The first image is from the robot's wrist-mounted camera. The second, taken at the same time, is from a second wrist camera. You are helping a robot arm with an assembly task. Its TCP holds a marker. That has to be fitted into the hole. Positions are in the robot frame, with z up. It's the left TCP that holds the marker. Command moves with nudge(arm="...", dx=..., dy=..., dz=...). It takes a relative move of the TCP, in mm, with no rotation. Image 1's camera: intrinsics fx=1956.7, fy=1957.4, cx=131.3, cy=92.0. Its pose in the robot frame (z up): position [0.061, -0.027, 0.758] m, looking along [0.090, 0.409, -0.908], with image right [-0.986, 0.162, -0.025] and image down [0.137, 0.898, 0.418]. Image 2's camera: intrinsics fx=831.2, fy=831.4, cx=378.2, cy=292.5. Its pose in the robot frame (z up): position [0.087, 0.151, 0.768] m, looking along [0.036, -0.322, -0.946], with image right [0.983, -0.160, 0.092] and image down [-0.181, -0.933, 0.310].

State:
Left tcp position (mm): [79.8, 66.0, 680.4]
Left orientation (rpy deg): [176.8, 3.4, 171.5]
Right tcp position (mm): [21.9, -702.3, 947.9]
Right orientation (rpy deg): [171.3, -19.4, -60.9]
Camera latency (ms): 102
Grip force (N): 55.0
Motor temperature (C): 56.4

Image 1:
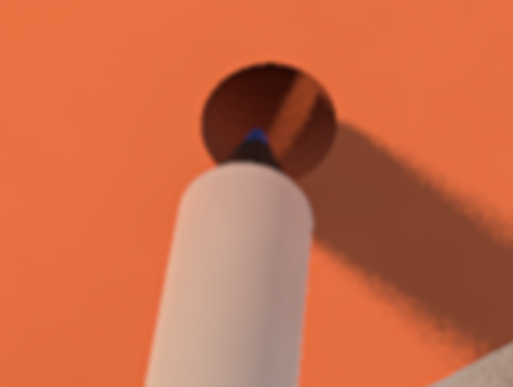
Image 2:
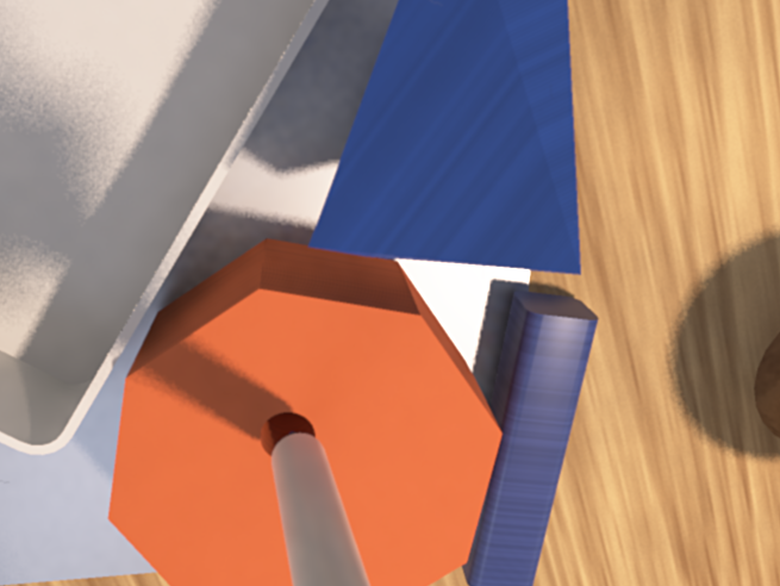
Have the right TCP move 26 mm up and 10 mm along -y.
nudge(arm="right", dx=0.0, dy=-10.0, dz=26.0)
